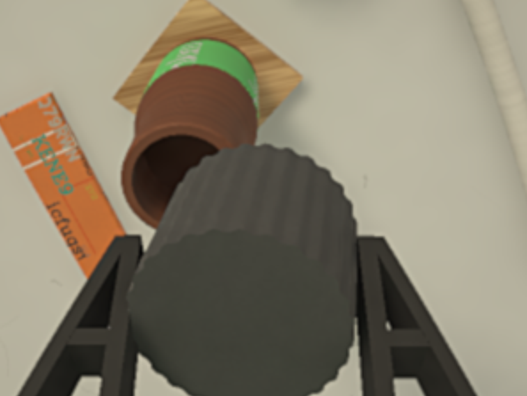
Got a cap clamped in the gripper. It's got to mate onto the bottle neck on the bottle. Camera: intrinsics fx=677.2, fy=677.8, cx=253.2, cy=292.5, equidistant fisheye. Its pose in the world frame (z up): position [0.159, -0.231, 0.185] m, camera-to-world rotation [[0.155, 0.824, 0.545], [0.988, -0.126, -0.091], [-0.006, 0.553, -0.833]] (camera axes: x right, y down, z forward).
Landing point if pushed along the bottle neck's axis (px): [261, 180]
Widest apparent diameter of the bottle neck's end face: 121 px
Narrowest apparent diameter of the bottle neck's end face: 109 px

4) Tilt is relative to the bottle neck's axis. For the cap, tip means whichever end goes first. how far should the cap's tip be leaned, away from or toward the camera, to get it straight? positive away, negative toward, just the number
+4°

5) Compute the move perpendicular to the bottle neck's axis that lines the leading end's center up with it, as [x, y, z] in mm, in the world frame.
[-1.9, -14.9, 0.0]

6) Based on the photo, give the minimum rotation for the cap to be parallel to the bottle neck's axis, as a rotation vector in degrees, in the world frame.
[-8, -2, 0]

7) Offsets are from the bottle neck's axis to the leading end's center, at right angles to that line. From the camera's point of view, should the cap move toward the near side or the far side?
Toward the far side.

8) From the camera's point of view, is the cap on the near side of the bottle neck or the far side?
The near side.
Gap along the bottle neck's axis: 19.8 mm

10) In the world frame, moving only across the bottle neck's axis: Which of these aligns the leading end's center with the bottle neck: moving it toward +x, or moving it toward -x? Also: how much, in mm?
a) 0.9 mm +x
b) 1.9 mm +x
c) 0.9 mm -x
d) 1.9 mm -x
d
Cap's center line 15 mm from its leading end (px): [249, 283]

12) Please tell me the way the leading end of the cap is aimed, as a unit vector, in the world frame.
[-0.03, 0.14, -0.99]
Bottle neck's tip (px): [182, 182]
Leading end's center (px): [262, 230]
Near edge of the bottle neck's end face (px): [187, 125]

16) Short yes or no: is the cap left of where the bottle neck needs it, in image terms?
No
